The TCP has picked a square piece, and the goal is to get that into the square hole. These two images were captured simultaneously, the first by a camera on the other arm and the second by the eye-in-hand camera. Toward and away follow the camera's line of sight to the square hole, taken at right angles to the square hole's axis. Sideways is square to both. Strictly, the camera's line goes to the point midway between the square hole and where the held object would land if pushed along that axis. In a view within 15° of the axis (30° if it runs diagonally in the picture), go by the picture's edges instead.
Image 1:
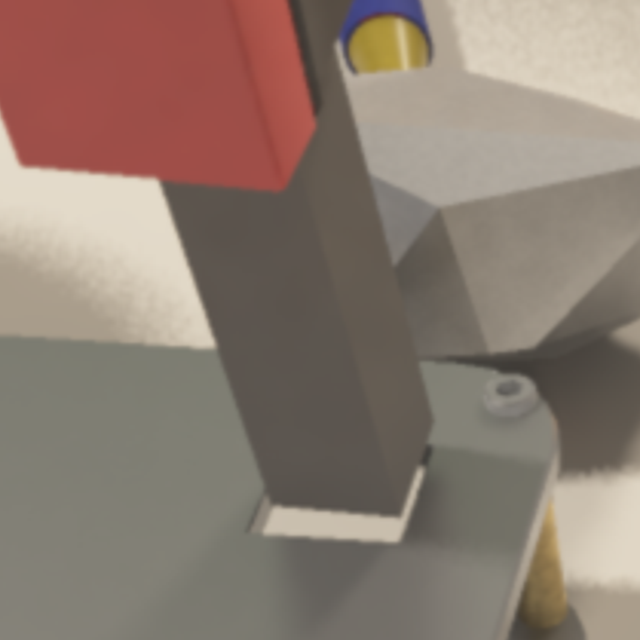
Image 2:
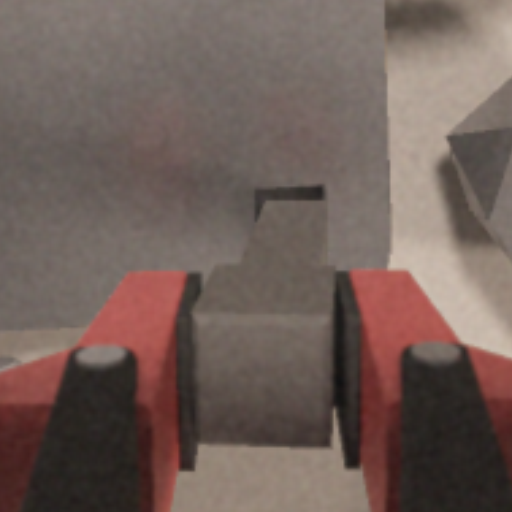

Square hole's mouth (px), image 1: (342, 487)
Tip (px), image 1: (353, 463)
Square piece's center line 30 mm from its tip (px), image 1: (280, 223)
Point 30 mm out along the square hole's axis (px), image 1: (284, 214)
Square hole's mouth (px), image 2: (291, 221)
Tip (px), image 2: (297, 230)
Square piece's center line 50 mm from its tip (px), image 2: (275, 324)
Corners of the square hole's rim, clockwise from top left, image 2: (254, 190), (324, 185), (327, 253), (258, 257)
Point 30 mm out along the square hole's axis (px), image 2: (308, 267)
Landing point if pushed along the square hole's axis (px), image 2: (296, 227)
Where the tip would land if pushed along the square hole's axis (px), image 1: (357, 482)

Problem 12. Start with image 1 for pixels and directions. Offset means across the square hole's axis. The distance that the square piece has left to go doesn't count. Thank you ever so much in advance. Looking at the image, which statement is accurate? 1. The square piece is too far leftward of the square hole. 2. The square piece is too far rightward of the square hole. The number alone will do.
2

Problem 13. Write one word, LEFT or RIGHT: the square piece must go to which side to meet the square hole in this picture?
LEFT

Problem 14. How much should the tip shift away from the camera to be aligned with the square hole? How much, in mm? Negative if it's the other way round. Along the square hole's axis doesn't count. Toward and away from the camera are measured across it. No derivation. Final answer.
-0.3

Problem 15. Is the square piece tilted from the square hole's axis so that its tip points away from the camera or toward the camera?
Away

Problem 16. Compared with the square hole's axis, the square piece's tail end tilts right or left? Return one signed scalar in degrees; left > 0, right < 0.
4

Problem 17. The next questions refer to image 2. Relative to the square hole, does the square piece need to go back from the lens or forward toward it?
Forward toward the lens, 1.4 mm.

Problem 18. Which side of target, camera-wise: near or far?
Far.

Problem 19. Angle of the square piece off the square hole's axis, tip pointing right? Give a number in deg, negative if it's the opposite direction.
9

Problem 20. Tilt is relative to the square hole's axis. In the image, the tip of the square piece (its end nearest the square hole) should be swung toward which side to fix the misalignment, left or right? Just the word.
left
